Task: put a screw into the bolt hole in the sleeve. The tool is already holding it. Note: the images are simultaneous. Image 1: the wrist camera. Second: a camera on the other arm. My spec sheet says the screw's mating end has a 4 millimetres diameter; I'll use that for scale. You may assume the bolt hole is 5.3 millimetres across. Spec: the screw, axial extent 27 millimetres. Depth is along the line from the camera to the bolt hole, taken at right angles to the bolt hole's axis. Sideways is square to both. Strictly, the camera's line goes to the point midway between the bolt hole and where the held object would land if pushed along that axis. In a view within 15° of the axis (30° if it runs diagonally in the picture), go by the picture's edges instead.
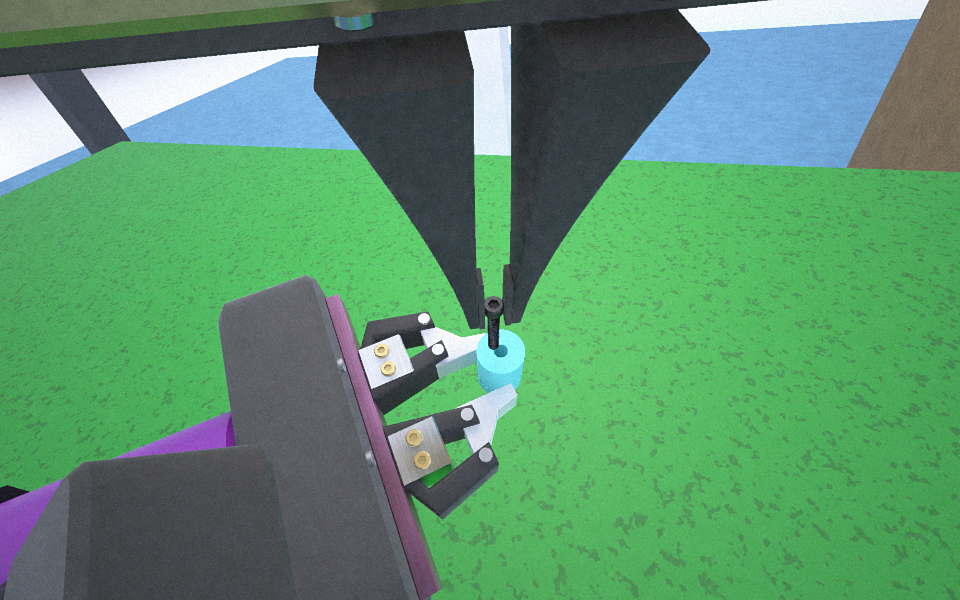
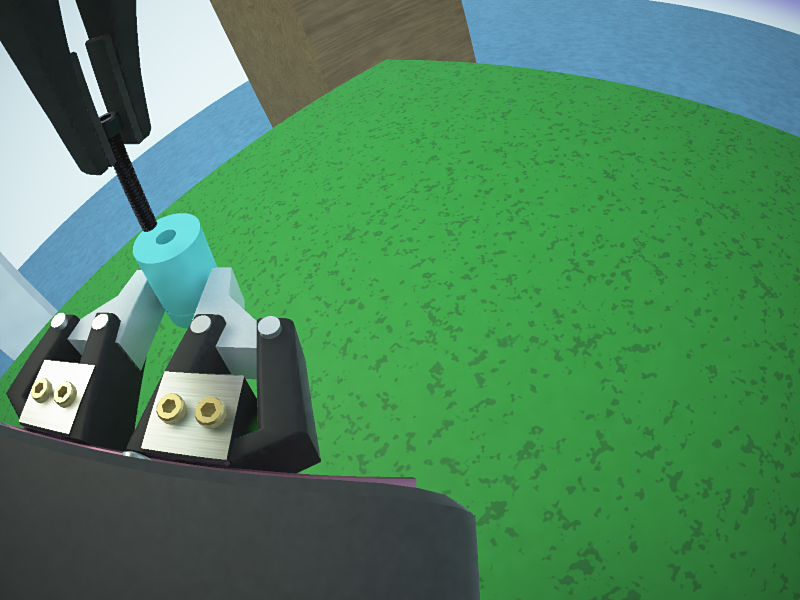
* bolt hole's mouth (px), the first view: [500, 350]
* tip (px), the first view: [493, 345]
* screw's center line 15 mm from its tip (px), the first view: [493, 324]
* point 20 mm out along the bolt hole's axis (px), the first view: [502, 324]
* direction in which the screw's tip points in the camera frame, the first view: [0.03, 0.53, 0.85]
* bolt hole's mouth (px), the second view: [165, 236]
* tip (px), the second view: [150, 226]
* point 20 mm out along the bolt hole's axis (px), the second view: [134, 164]
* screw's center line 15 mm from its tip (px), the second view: [124, 170]
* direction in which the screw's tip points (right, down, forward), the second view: [0.00, 0.65, 0.76]
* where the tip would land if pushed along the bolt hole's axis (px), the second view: [158, 244]
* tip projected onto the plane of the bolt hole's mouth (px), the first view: [493, 351]

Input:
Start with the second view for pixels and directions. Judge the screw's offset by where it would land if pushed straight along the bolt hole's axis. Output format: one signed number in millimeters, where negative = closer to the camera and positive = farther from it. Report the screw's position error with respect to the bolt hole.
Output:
-1.4

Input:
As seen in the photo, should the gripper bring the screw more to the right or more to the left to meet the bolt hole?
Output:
It should bring it more to the right.

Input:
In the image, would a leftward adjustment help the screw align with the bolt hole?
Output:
No
